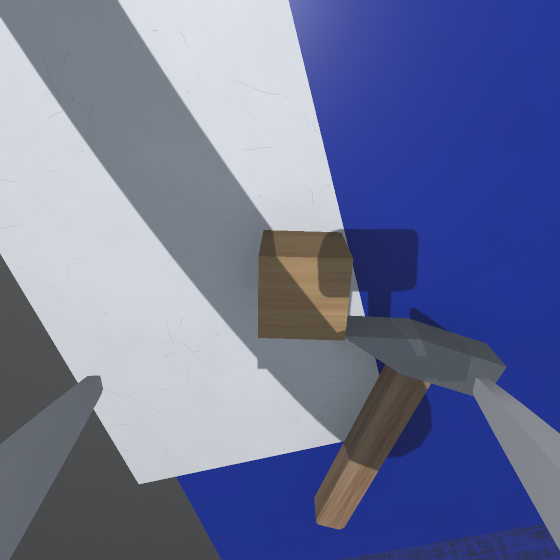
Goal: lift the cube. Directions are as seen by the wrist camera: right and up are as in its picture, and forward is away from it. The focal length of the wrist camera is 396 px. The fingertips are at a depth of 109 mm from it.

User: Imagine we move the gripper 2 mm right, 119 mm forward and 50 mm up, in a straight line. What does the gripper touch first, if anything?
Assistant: Nothing

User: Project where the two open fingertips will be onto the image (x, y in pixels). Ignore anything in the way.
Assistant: (197, 242) and (376, 242)

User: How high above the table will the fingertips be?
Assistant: 43 mm

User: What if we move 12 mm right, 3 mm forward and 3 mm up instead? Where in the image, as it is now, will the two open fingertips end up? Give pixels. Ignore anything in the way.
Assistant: (146, 370) and (509, 372)

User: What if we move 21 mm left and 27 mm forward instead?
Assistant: (75, 361) and (373, 363)

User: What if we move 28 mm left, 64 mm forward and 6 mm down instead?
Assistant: (104, 358) and (338, 360)

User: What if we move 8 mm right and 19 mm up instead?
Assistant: (131, 315) and (504, 316)
